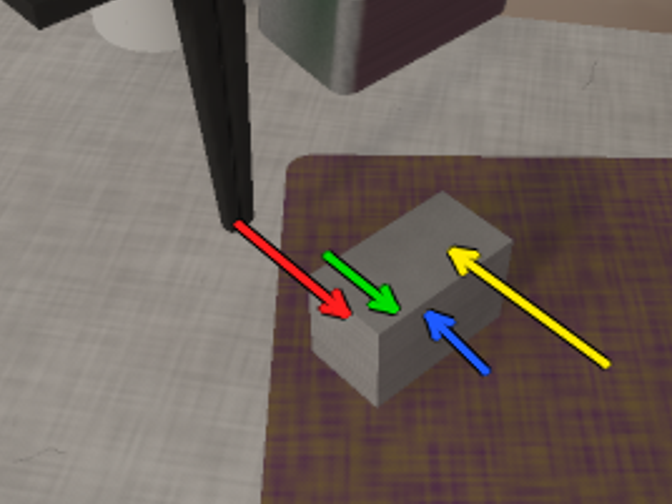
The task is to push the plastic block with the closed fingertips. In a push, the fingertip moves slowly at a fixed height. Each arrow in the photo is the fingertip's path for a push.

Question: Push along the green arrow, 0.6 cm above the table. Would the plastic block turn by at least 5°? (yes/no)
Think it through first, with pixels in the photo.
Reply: The push goes from [327, 255] to [393, 309].
In the photo, it goes mostly right.
The center of mass is at [410, 297]. Projected to the push's height, it's at [408, 320].
The push's line passes through the center of mass.
Pushing right, through the center of mass, slides it with almost no turn.
Answer: no
